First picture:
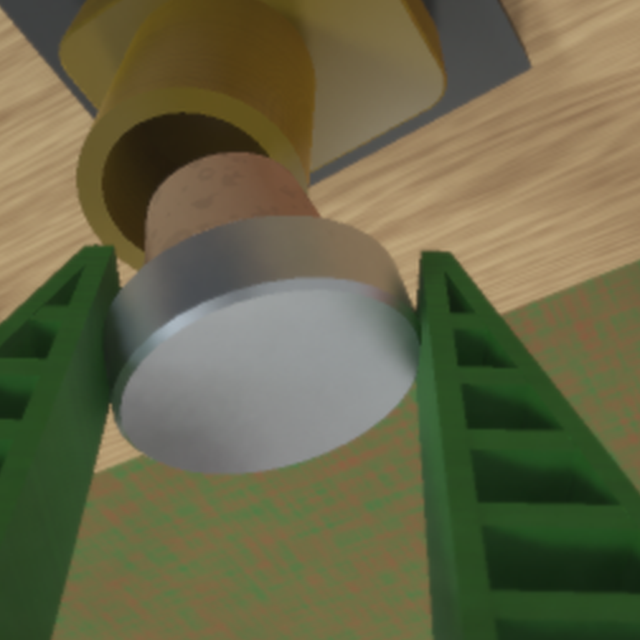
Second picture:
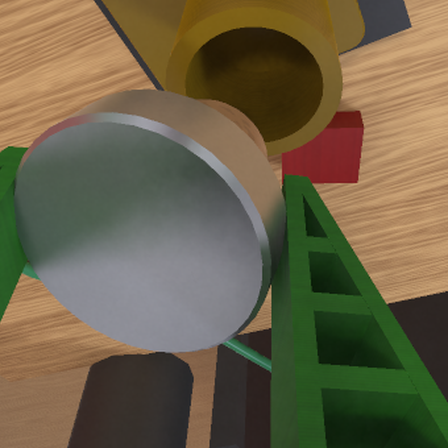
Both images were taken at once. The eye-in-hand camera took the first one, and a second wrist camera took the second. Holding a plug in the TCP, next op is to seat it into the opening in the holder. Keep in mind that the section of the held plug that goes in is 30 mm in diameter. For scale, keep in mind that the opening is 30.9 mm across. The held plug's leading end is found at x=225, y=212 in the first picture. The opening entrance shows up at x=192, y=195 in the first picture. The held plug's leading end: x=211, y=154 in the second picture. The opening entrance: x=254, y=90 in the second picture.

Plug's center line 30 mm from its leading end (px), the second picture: x=144, y=233

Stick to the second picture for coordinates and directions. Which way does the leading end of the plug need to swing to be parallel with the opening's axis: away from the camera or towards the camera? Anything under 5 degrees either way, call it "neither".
Towards

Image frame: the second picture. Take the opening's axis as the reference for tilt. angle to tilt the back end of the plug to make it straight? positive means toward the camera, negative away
-14°
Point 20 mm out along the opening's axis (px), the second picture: x=251, y=147
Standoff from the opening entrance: 15.9 mm

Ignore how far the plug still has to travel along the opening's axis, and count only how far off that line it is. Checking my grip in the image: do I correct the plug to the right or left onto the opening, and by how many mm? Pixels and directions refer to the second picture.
Right, 7.8 mm
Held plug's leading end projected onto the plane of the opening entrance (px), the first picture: x=235, y=162
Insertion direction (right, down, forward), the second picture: [0.00, -0.64, 0.77]

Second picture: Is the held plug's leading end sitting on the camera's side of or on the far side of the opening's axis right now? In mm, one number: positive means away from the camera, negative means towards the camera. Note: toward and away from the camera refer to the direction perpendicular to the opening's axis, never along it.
+6.4

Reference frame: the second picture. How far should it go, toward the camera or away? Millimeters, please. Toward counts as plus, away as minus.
+6.4 mm
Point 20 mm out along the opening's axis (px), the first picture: x=175, y=262
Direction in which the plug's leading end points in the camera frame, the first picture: [-0.25, -0.75, 0.61]
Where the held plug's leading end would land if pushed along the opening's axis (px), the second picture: x=217, y=109

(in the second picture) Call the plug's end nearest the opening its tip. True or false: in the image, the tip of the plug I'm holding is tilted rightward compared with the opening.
True

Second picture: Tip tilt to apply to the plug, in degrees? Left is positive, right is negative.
+16°
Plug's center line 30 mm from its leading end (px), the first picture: x=268, y=368
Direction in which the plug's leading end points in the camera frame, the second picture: [0.25, -0.39, 0.89]

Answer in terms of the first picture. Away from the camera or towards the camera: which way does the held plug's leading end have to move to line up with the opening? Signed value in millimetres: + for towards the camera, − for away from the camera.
-8.3
